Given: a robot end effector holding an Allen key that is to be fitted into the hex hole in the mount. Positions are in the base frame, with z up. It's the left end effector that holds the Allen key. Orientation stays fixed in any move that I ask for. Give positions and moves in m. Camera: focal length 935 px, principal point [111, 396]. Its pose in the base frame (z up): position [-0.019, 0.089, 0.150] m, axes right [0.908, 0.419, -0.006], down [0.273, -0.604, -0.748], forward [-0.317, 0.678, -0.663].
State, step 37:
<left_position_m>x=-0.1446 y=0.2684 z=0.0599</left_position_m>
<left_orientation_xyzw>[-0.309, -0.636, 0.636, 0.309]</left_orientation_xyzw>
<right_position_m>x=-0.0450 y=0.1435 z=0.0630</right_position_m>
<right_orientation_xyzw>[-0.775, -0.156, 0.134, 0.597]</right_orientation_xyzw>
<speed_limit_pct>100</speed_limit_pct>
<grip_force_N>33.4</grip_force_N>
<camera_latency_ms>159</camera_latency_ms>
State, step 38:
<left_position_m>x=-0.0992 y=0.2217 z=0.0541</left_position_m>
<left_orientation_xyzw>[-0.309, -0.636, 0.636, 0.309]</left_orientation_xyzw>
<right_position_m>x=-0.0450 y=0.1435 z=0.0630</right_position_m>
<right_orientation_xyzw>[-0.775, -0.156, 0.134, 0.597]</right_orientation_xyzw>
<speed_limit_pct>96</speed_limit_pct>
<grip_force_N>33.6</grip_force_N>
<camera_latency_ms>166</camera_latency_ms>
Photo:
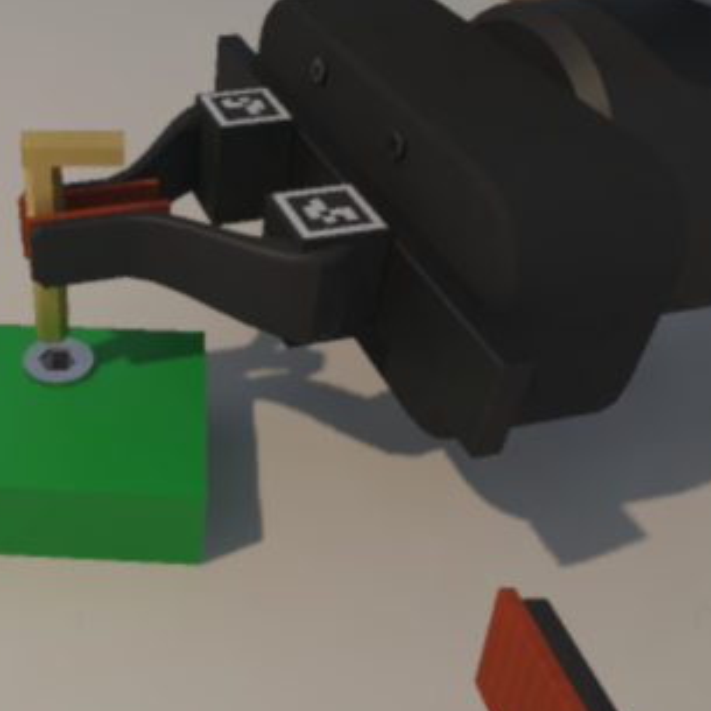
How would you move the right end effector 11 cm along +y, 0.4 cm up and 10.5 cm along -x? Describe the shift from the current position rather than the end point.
x=-0.1050 y=0.1100 z=0.0040
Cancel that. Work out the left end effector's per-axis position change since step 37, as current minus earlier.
x=0.0454 y=-0.0467 z=-0.0058
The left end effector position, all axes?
x=-0.0992 y=0.2217 z=0.0541
